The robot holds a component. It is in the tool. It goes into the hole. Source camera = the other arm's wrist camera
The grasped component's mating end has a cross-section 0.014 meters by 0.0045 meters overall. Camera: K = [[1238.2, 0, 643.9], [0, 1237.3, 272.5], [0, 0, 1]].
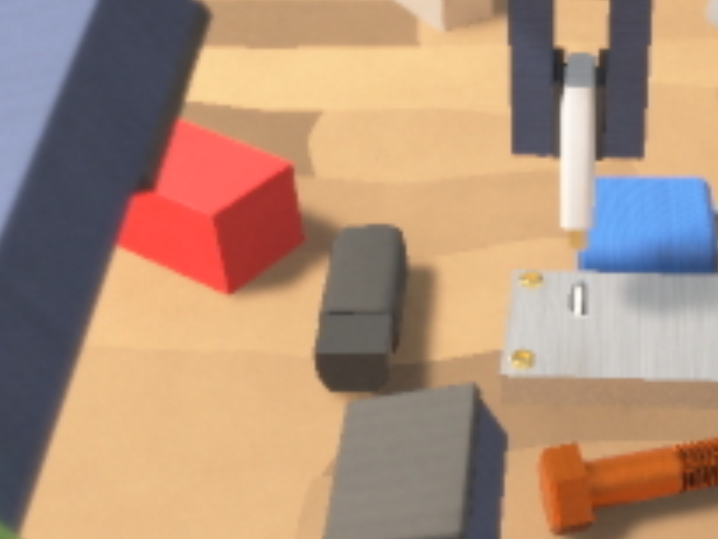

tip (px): x=578, y=235
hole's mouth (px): x=578, y=298
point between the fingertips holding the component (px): x=579, y=140
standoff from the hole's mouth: 21.6 mm
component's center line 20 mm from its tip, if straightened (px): x=579, y=173
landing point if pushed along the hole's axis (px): x=578, y=298
